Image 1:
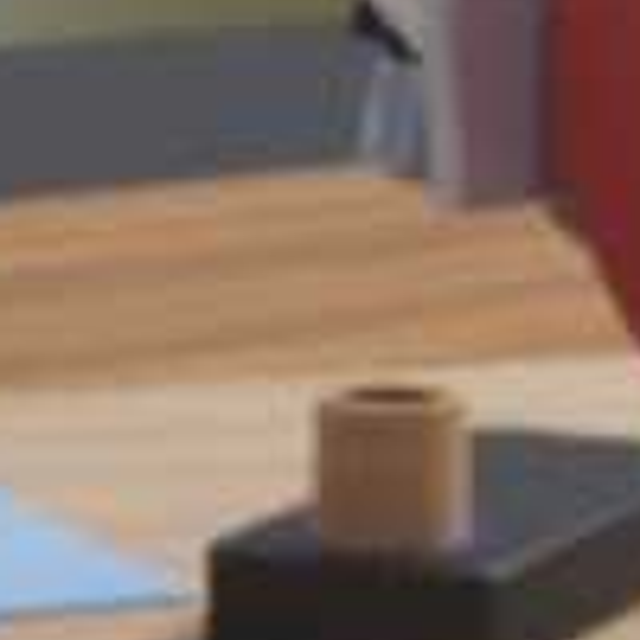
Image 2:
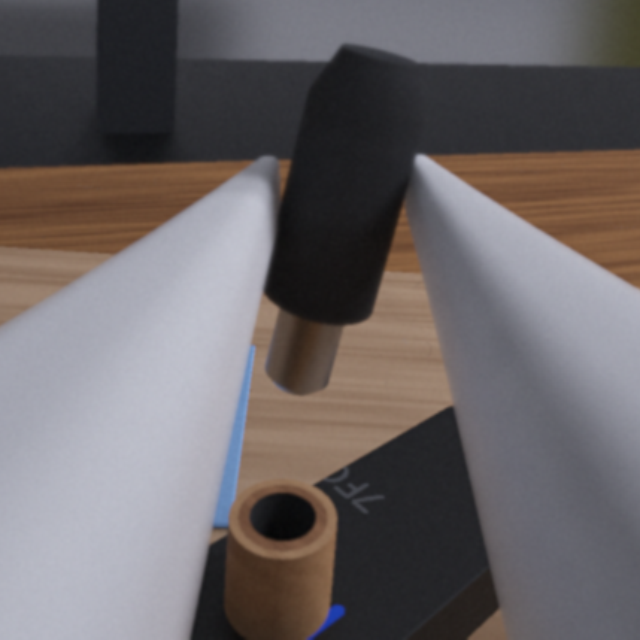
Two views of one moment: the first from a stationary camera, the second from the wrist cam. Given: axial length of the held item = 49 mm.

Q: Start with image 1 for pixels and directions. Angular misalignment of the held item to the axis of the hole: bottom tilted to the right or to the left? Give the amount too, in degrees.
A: 9 deg left

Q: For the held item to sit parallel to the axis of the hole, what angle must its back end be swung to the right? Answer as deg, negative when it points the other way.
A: -9

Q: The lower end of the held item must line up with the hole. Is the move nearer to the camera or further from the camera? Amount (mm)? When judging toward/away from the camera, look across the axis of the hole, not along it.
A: 0.4 mm further
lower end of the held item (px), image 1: (402, 179)
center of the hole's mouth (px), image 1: (391, 395)
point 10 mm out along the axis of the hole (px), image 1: (393, 302)
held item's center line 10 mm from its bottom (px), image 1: (419, 86)
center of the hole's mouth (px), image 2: (283, 516)
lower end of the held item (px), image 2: (294, 381)
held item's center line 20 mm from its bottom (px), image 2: (327, 256)
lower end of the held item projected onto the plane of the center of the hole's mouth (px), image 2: (285, 519)
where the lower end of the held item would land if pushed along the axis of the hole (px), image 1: (397, 396)
